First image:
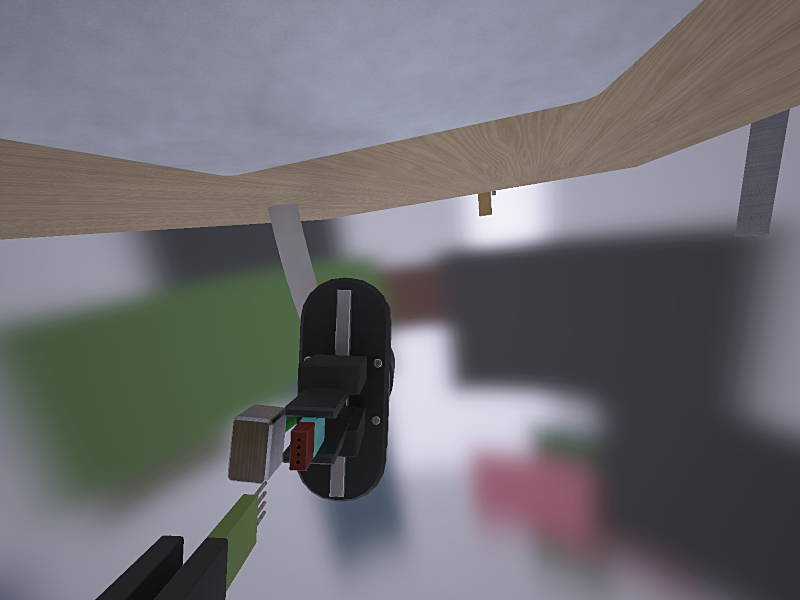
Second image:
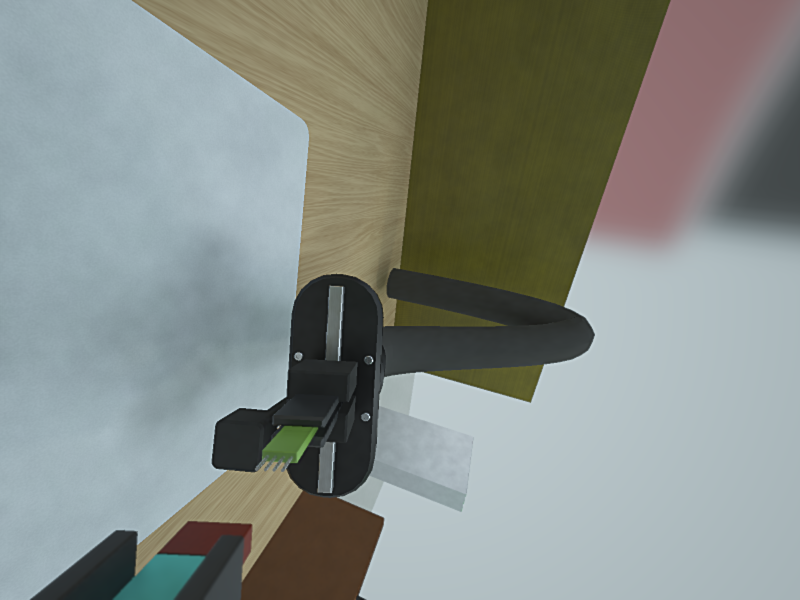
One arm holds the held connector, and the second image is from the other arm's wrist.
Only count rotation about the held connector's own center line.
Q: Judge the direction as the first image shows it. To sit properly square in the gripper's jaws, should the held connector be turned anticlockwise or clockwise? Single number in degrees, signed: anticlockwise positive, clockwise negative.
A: 0.0
